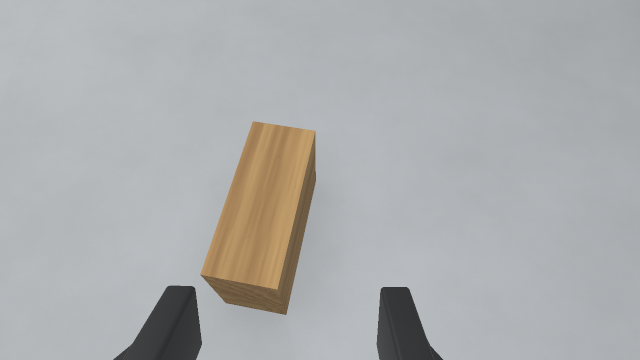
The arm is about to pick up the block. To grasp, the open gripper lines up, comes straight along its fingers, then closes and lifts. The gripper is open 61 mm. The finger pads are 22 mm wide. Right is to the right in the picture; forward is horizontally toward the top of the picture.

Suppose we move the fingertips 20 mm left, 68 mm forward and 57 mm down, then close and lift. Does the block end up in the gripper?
Yes
